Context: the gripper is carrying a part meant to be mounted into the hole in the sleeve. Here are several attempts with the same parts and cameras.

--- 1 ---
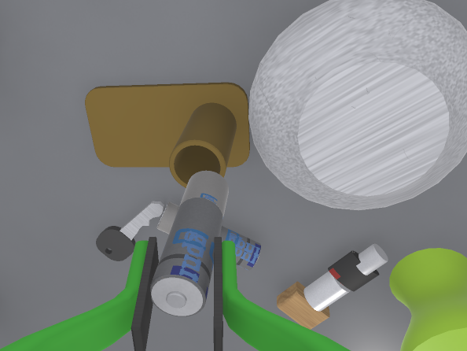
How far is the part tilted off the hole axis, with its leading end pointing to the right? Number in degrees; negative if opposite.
-1

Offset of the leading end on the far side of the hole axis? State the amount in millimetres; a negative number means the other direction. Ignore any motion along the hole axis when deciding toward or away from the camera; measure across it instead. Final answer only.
2

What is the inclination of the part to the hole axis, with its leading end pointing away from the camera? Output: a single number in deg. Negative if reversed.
-2

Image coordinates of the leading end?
[208, 187]

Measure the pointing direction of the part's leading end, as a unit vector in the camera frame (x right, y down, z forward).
[0.14, -0.50, 0.86]

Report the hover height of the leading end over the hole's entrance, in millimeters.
8

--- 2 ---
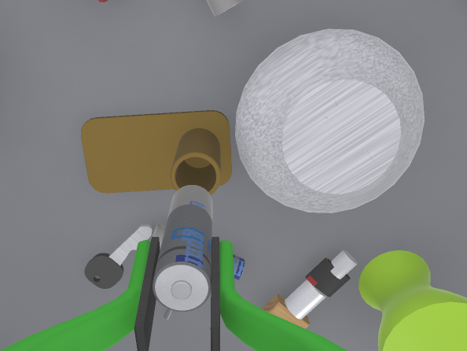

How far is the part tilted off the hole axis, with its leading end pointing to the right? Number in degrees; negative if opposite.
0

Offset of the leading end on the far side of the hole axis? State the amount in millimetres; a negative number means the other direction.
0

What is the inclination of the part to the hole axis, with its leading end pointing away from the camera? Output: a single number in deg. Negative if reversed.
0

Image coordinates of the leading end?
[192, 203]

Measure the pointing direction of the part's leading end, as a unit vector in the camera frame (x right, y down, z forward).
[0.00, -0.33, 0.94]

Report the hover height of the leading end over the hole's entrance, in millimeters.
26

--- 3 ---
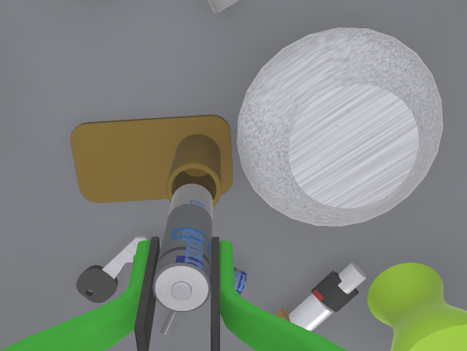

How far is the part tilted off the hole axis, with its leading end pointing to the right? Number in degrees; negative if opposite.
0

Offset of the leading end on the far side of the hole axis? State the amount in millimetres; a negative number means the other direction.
0

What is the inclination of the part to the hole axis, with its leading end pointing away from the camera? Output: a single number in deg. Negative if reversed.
0

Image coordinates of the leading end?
[192, 202]

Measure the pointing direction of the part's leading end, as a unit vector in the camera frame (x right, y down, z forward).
[0.00, -0.35, 0.94]

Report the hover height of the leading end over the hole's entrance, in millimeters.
11

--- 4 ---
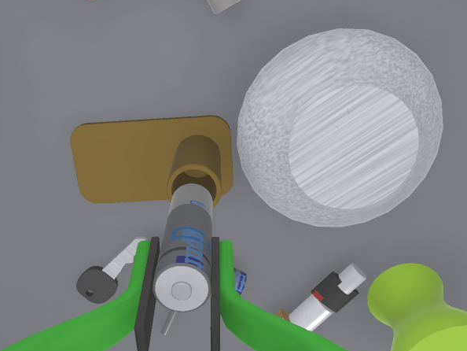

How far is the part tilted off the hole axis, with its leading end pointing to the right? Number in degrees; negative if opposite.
0

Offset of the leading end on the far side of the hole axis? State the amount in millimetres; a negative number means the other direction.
0

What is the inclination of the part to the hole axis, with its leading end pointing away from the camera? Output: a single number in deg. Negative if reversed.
0

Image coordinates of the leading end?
[192, 201]

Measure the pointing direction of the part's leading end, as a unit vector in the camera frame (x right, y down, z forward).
[0.00, -0.35, 0.94]

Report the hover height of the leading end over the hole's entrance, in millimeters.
11

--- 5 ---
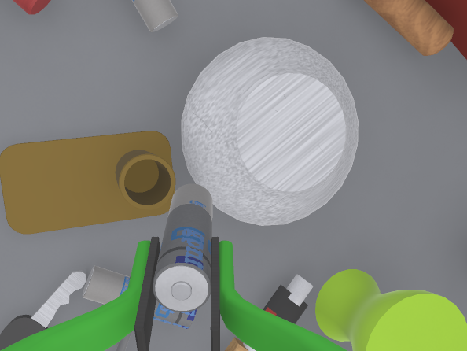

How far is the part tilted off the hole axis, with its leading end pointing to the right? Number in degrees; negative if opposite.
14

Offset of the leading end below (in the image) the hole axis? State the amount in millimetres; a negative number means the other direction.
6

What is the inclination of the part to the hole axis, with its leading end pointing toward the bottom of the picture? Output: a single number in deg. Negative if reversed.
-16

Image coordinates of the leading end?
[192, 202]

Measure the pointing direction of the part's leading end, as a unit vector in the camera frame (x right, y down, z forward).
[0.00, -0.35, 0.94]

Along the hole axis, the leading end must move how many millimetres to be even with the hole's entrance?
Unclear from nearly end-on: about 9 to 26 mm. A side view would settle it.

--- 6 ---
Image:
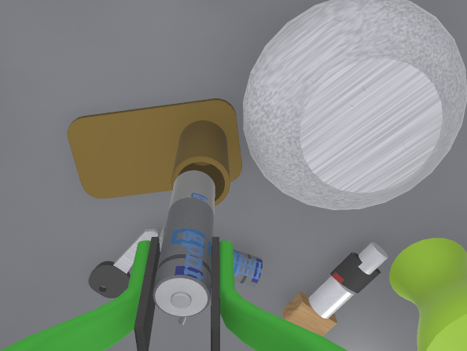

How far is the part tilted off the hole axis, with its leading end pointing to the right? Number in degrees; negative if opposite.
1

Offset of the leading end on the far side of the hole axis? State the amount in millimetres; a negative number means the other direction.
0

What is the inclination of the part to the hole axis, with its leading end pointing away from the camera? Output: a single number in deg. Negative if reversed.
-6

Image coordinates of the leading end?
[194, 187]

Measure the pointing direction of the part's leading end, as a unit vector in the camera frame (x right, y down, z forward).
[0.02, -0.50, 0.87]

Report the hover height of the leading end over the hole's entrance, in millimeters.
2

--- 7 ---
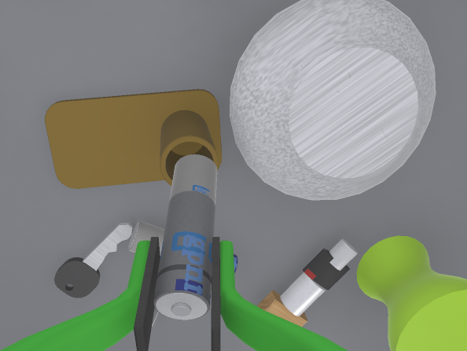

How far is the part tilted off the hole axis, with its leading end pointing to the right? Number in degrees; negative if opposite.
11

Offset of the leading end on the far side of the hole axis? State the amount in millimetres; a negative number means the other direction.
0

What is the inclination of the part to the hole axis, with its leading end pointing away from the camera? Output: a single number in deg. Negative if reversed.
-22

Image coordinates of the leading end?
[196, 169]

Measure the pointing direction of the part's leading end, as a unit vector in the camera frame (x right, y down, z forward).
[0.04, -0.68, 0.73]

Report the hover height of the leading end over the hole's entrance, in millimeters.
7

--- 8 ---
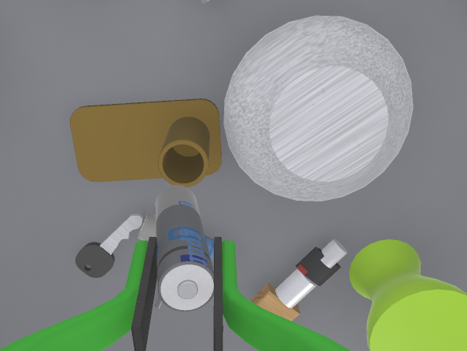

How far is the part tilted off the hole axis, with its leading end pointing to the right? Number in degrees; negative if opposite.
-8

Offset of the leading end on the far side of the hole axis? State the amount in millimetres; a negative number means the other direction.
4

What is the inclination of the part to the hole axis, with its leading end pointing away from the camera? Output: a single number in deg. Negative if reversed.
2

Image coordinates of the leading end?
[176, 203]

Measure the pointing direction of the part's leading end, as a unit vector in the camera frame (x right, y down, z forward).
[-0.14, -0.33, 0.93]

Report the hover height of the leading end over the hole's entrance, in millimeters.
28
